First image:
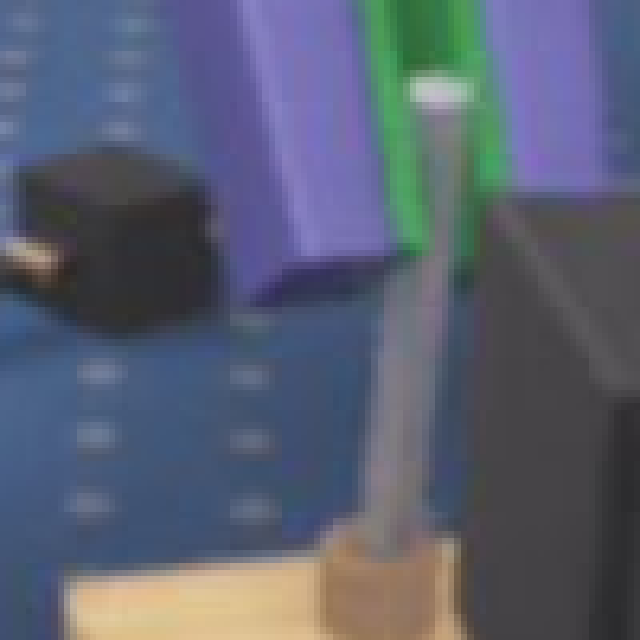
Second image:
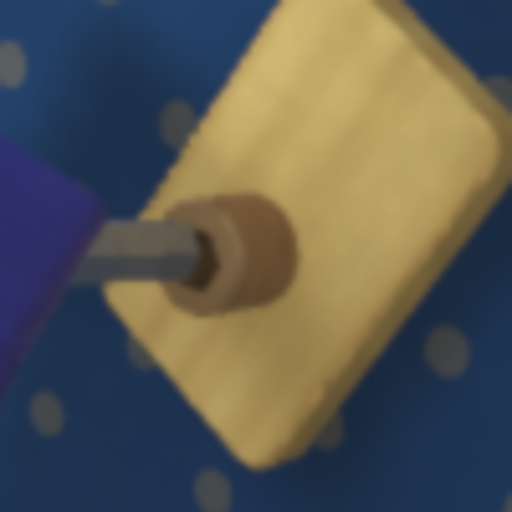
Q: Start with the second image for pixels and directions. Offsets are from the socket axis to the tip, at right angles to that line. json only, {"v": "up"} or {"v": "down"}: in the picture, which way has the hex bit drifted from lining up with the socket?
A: {"v": "up"}
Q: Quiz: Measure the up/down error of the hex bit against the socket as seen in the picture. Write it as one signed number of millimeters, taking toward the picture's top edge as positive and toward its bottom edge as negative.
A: +0.8 mm
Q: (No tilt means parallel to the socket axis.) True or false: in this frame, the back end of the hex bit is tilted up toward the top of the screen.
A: True
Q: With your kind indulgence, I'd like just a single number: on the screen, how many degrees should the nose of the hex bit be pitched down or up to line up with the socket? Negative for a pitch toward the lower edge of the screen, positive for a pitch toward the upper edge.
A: +6°
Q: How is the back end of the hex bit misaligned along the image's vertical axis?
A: Tilted up
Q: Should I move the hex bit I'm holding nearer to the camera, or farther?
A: I should move it nearer.
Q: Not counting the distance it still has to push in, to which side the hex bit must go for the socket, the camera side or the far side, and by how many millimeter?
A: To the camera side, 0.8 mm.
